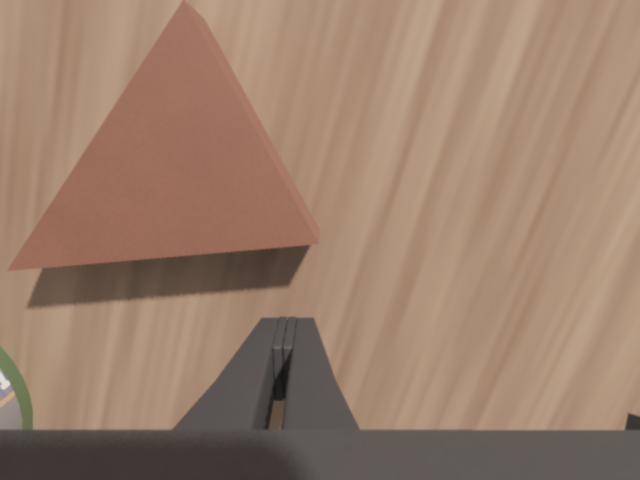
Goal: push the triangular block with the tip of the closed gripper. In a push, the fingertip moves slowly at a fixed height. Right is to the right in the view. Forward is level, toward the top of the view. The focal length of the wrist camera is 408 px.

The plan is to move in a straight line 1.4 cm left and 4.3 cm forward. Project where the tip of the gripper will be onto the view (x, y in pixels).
(233, 191)

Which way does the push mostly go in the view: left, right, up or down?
up

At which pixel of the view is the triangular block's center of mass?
(179, 176)

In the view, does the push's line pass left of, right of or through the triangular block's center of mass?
Right of it

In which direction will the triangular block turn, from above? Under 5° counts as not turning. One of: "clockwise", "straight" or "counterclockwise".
counterclockwise
